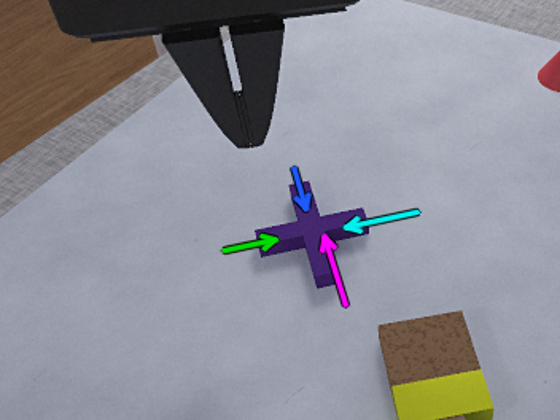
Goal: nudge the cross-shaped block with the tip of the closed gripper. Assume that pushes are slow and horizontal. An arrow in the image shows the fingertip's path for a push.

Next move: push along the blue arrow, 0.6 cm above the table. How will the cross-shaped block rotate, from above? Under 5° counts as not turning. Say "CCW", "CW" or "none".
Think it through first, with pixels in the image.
The push goes from (294, 168) to (306, 208).
In the image, it goes mostly down.
The center of mass is at (312, 232).
The push's line passes through the center of mass.
Pushing down, through the center of mass, slides it with almost no turn.
Answer: none
